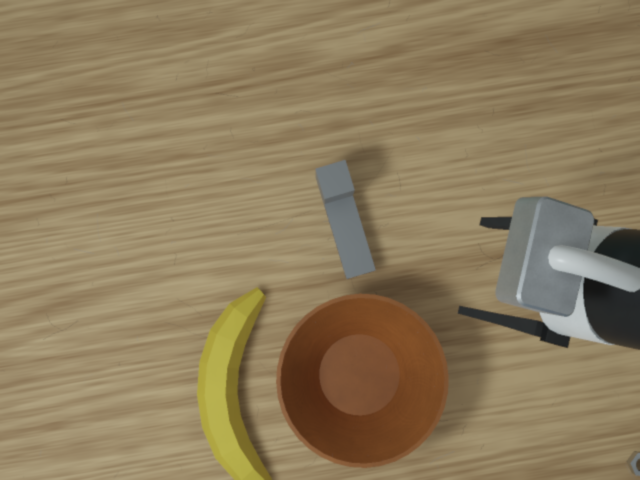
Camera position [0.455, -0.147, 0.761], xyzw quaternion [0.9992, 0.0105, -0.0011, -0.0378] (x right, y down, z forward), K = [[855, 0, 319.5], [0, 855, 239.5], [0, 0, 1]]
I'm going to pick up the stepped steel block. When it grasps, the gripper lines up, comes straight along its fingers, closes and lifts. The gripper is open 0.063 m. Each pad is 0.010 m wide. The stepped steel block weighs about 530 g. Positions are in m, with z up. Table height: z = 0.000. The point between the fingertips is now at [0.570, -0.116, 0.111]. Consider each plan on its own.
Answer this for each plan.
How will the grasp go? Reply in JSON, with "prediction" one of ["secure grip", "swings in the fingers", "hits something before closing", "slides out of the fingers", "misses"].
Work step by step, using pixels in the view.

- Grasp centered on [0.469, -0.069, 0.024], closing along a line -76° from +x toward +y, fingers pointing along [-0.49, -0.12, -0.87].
Open fingertips: [331, 179] and [347, 250]
Their height above the table: 0.024 m
Way in: a finger hits the stepped steel block at [348, 171].
Answer: {"prediction": "hits something before closing"}

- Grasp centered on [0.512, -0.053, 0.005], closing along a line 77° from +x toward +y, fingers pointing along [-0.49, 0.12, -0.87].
Open fingertips: [379, 233] and [397, 165]
Their height above the table: 0.005 m
Way in: clear.
Between the pads: nothing. They close 0.015 m to the side of it.
Answer: {"prediction": "misses"}

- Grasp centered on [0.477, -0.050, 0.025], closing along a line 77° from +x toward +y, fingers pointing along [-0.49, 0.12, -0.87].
Open fingertips: [340, 227] and [358, 157]
Their height above the table: 0.025 m
Way in: clear.
The fingers overlap it by 0.016 m from their tips.
They meet a corner or a slope.
That's too steep for friction to hold.
Answer: {"prediction": "slides out of the fingers"}

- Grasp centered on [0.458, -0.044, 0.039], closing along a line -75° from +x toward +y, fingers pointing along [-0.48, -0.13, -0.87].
Open fingertips: [318, 147] and [336, 218]
Their height above the table: 0.039 m
Way in: clear.
The fingers overlap it by 0.020 m from their tips.
Width at the pads: 0.027 m
Once gripped, the pads press on it head-on.
Weight: about 530 g
Center of mass: [341, 208]
The pads can hold that.
Answer: {"prediction": "secure grip"}

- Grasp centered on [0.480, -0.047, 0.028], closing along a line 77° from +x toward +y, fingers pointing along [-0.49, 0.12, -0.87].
Open fingertips: [344, 224] and [362, 154]
Their height above the table: 0.028 m
Way in: clear.
The fingers overlap it by 0.011 m from their tips.
They meet a corner or a slope.
That's too steep for friction to hold.
Answer: {"prediction": "slides out of the fingers"}

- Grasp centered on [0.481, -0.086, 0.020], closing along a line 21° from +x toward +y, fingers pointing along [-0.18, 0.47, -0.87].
Open fingertips: [318, 246] and [386, 222]
Their height above the table: 0.020 m
Way in: clear.
Between the pads: nothing. They close 0.001 m short of it.
Answer: {"prediction": "misses"}
